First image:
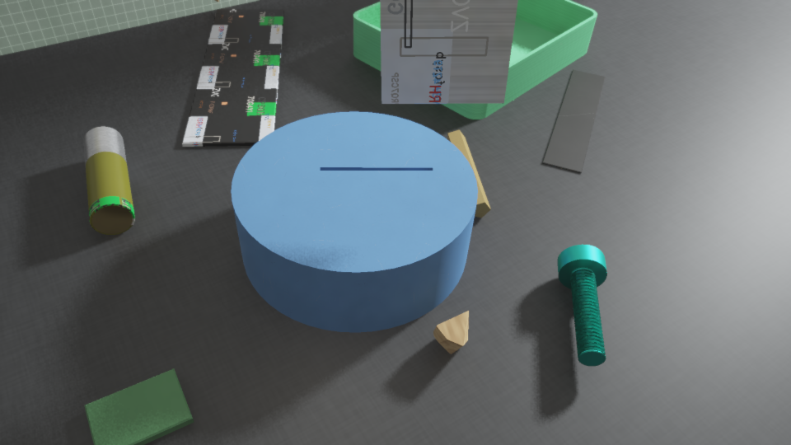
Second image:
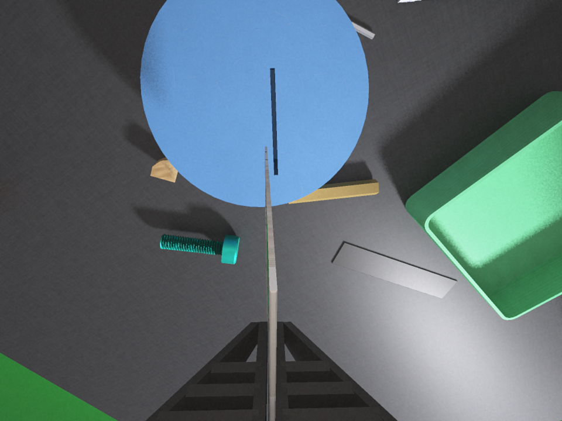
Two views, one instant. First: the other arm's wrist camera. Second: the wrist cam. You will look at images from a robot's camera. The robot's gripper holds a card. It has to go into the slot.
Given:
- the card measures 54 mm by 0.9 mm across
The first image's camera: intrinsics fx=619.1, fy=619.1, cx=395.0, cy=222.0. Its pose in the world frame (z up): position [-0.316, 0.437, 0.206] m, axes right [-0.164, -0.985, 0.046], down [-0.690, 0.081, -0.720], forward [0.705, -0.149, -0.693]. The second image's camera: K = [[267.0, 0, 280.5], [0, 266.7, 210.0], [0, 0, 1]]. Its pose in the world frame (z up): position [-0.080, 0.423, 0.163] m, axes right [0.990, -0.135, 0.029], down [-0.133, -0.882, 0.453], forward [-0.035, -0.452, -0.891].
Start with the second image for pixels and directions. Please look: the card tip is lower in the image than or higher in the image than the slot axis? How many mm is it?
lower, 28.2 mm

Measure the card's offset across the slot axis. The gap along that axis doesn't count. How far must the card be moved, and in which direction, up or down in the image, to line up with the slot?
28.2 mm up

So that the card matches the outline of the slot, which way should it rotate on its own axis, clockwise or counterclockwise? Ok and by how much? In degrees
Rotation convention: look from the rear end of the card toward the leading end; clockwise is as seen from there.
counterclockwise, 3°

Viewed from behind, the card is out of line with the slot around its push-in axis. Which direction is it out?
Clockwise

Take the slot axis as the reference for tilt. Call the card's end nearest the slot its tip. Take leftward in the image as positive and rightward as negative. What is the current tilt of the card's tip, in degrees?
2°

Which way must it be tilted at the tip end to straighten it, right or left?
right

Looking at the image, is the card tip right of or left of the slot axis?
left

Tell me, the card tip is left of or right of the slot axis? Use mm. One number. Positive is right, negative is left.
-4.3

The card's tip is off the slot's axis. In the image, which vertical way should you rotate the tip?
Up

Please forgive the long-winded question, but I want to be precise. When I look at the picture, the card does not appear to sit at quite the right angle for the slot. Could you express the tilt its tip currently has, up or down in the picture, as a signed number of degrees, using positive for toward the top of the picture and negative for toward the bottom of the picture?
-3°

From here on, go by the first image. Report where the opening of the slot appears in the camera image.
(376, 169)

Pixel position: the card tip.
(442, 103)

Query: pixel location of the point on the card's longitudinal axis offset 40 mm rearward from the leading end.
(448, 15)

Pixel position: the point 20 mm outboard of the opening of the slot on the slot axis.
(377, 135)

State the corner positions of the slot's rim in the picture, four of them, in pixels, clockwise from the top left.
(319, 167), (432, 167), (433, 170), (319, 170)

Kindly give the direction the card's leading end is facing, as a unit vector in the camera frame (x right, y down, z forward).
[0.00, 0.74, 0.67]

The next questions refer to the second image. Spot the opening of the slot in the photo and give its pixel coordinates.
(274, 126)

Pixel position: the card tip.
(266, 206)

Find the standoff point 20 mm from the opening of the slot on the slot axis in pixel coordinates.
(274, 133)

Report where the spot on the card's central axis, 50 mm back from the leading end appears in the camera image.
(268, 278)

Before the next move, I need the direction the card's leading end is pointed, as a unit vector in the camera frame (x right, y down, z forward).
[-0.06, -0.41, 0.91]

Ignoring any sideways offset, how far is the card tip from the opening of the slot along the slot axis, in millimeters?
41.3 mm

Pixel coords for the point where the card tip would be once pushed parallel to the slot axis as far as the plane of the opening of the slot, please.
(267, 175)

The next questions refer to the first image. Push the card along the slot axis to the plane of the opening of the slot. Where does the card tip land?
(434, 175)
